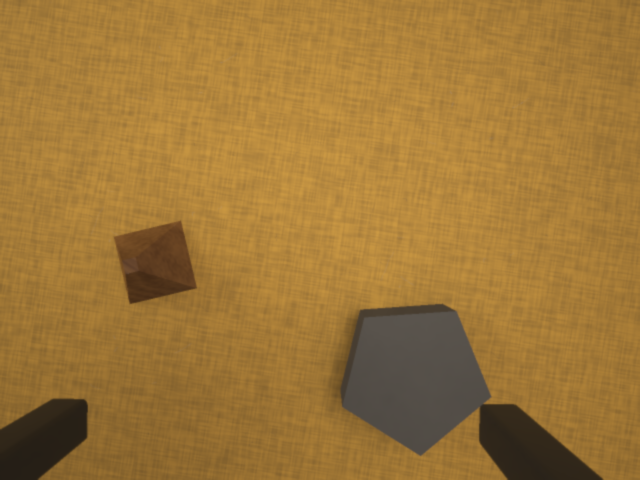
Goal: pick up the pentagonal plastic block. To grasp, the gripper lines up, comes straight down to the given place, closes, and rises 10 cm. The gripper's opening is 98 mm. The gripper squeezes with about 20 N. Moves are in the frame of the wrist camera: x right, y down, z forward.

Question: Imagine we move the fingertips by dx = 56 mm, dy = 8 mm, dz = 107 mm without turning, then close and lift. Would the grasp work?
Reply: No.

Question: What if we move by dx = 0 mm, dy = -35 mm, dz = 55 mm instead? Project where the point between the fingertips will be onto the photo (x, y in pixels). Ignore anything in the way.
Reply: [296, 266]
